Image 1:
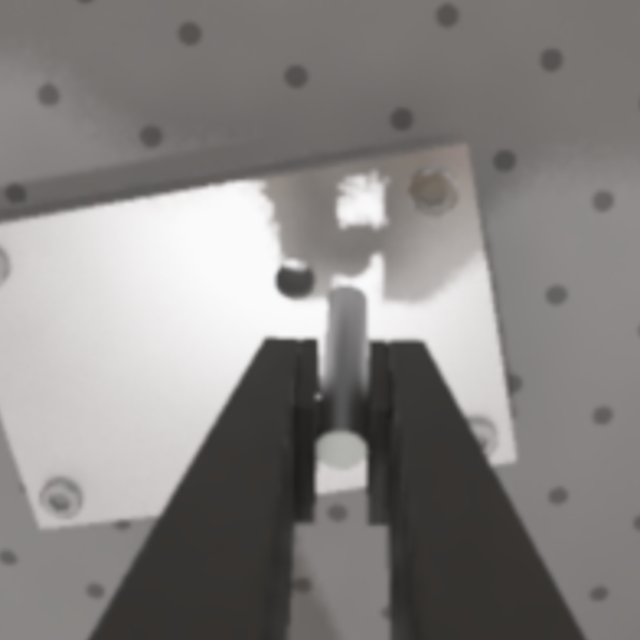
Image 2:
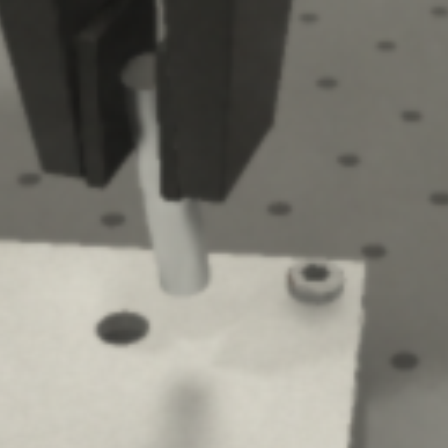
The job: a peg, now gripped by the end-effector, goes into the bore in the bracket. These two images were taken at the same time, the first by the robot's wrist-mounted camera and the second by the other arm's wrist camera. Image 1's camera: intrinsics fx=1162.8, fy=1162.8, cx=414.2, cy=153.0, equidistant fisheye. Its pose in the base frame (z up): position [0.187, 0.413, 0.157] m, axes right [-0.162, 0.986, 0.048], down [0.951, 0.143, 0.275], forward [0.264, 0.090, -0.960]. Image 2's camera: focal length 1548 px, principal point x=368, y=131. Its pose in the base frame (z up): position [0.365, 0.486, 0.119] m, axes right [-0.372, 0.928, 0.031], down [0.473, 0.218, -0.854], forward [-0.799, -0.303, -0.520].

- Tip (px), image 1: x=347, y=301
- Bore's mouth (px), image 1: x=293, y=281
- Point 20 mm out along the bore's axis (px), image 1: x=285, y=343
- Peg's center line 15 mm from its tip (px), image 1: x=344, y=372
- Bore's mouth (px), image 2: x=122, y=328
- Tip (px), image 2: x=185, y=278
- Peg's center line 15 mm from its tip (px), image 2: x=168, y=178
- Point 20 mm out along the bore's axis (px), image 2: x=112, y=178
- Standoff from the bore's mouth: 8 mm
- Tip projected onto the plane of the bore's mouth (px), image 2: x=187, y=337
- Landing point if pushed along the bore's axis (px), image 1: x=348, y=278
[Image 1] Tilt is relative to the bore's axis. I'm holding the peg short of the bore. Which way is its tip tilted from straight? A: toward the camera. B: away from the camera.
A
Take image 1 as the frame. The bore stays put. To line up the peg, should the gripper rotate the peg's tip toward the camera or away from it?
Rotate the tip 11° away from the camera.
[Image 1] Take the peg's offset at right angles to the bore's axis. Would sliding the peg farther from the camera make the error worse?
No
